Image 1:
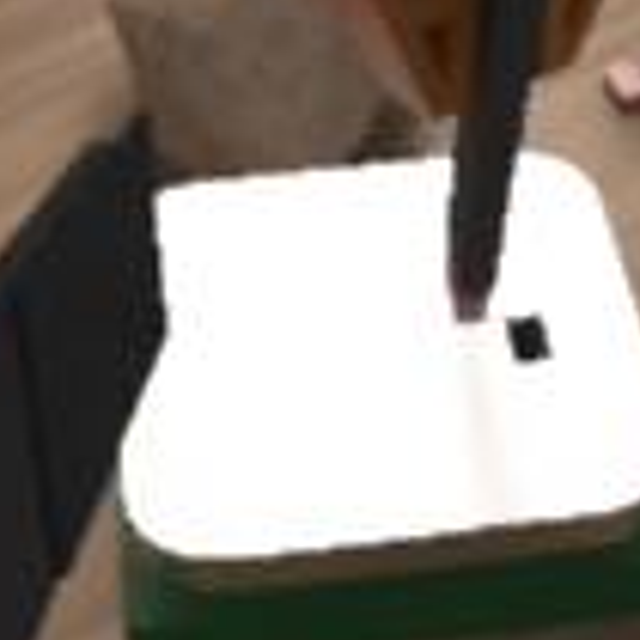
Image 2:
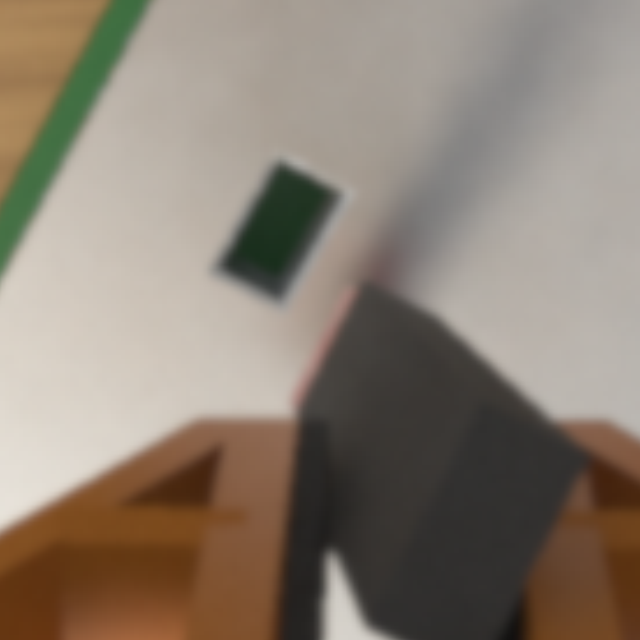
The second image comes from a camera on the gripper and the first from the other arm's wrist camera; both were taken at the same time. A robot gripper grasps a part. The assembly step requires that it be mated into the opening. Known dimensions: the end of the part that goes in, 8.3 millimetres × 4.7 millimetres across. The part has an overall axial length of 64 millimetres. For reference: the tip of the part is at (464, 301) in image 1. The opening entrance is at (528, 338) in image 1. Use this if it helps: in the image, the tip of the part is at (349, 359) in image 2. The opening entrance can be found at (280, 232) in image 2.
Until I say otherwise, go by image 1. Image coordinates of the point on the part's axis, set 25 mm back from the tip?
(482, 170)

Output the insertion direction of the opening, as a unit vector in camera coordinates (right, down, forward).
[-0.04, 0.74, 0.67]

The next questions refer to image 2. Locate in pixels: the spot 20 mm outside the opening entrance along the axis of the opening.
(288, 312)

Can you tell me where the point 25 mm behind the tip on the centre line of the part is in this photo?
(385, 410)

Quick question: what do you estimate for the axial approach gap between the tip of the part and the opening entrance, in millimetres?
3

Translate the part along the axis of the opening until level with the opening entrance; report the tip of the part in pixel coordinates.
(347, 345)

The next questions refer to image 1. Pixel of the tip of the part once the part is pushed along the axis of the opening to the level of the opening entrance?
(464, 319)

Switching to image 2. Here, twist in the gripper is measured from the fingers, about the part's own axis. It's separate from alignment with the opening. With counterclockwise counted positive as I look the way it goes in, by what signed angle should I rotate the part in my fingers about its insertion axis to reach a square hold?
26.9°

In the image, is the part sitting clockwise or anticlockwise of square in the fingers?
clockwise

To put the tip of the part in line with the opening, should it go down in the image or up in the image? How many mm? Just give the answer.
8 mm up

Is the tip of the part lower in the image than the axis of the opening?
Yes

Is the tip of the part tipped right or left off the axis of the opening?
Left

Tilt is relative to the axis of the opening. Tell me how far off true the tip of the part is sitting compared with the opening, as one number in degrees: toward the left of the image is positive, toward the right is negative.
1.5°

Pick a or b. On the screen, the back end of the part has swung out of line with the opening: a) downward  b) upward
b

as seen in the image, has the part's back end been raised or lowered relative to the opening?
it's been raised.

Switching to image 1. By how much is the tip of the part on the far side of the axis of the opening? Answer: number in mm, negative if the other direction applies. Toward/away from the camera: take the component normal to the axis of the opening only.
3
